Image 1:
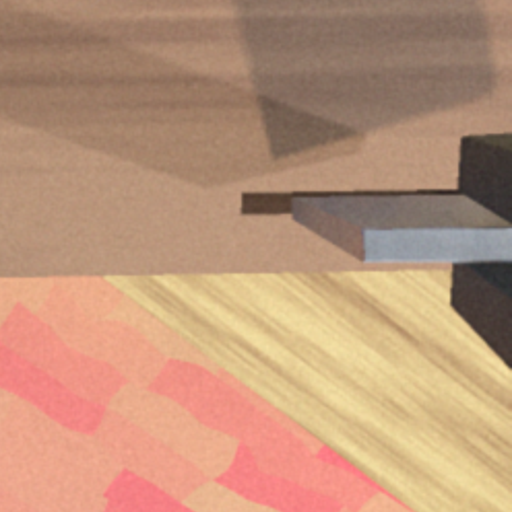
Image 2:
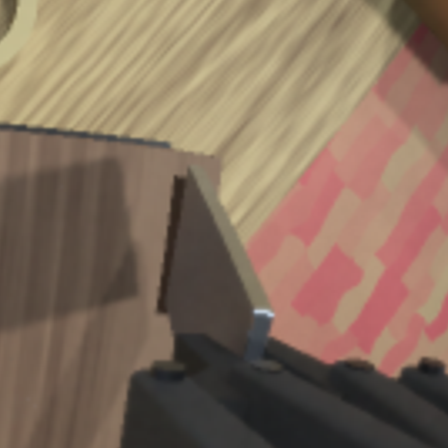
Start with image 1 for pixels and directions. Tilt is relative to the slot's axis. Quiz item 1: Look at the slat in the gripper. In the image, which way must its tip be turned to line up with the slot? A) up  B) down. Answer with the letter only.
A

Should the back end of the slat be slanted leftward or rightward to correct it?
It should be slanted rightward.

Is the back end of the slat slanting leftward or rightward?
It slants leftward.

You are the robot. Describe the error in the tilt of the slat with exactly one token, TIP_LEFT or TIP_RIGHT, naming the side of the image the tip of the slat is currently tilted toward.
TIP_RIGHT

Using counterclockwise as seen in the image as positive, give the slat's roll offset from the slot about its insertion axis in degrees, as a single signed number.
3

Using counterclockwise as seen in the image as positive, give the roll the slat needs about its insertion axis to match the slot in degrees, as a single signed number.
-3

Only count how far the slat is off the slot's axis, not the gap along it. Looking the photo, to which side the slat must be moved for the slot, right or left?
Left

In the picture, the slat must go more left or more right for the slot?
More left

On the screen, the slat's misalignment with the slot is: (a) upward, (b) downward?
(a) upward

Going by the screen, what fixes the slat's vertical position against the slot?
Bring it lower
